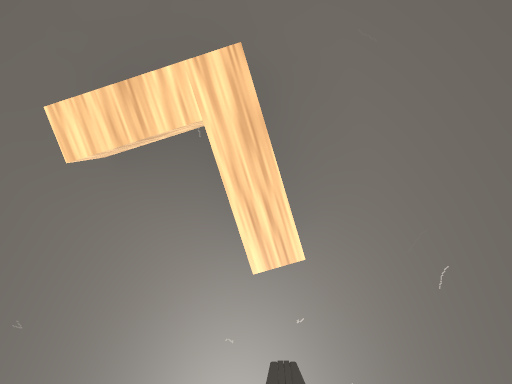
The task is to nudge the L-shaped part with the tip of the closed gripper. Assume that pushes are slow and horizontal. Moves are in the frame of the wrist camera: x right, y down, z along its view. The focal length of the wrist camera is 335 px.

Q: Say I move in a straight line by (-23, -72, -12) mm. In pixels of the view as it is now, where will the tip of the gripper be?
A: (223, 198)

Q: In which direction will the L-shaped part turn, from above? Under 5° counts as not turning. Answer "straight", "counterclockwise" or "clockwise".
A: straight
